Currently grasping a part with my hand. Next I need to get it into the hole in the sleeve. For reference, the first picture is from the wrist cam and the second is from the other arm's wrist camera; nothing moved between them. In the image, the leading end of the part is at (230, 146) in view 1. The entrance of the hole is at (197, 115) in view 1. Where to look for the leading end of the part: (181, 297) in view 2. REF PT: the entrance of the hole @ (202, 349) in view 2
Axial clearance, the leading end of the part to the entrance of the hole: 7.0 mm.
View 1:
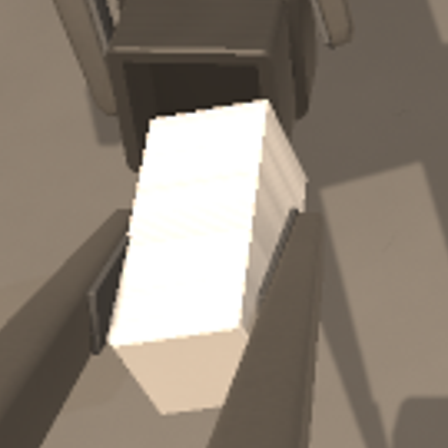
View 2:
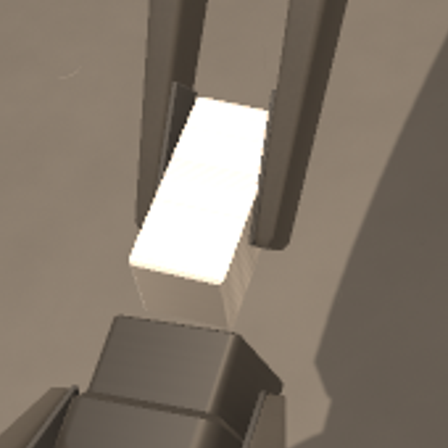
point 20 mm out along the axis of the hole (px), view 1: (166, 229)
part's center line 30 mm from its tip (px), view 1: (199, 361)
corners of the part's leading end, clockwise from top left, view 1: (157, 118), (265, 100), (301, 173), (198, 189)
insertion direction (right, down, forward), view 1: [0.02, -0.63, 0.78]
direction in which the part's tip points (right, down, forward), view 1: [-0.01, -0.73, 0.69]
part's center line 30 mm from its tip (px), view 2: (243, 138)
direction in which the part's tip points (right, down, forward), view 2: [-0.24, 0.83, -0.50]
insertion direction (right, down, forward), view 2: [-0.24, 0.89, -0.38]
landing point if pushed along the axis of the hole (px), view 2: (166, 341)
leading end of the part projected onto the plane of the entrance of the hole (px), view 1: (239, 109)

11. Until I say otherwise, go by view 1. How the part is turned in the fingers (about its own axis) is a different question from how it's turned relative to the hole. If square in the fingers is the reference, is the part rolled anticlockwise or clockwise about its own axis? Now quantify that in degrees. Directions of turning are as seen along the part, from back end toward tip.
anticlockwise, 13.3°

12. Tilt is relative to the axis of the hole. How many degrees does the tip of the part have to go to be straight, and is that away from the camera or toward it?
6.7°, away from the camera

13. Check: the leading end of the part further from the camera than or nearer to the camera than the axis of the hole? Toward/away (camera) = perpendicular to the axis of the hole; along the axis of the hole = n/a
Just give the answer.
nearer

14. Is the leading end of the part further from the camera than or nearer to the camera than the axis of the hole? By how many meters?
nearer, 0.0027 m

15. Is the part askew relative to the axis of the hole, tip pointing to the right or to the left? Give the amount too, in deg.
left, 4.1°

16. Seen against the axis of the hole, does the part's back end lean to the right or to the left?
right

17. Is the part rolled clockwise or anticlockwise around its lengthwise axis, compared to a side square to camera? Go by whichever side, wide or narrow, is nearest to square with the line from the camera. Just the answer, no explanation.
anticlockwise

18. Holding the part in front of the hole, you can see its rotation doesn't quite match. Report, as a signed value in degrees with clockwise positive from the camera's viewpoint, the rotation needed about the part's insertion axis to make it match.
+13.4 degrees

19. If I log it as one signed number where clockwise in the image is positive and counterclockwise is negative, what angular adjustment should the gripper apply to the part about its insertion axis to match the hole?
13.4°

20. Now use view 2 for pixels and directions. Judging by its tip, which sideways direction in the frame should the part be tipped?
Right

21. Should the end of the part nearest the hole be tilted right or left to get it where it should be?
right

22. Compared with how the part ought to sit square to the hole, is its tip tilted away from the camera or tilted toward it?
Toward it
